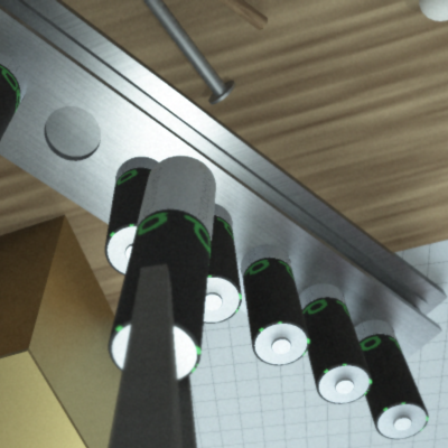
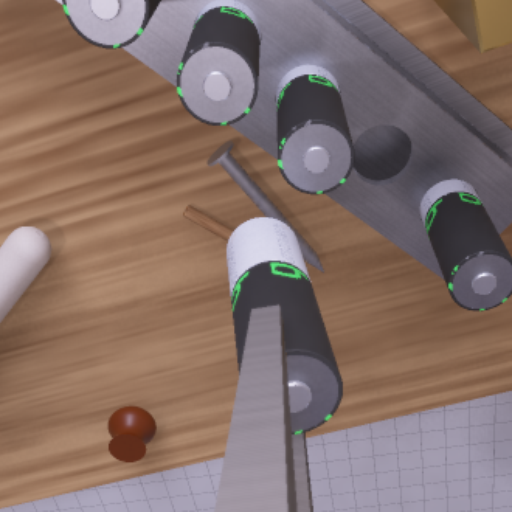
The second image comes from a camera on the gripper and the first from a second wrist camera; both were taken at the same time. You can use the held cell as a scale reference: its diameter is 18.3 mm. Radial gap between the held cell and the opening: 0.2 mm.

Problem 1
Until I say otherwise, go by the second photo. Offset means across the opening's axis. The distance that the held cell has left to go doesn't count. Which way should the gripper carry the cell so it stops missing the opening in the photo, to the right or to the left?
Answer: It should carry it to the right.

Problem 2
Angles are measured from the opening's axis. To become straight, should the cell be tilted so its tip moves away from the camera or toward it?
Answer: It should be tilted so its tip moves toward the camera.

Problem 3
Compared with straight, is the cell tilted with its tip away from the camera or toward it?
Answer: It's tilted with its tip away from the camera.

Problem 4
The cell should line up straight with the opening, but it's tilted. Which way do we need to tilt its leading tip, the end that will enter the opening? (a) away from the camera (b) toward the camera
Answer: b

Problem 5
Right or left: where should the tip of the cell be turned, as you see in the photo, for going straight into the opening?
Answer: right
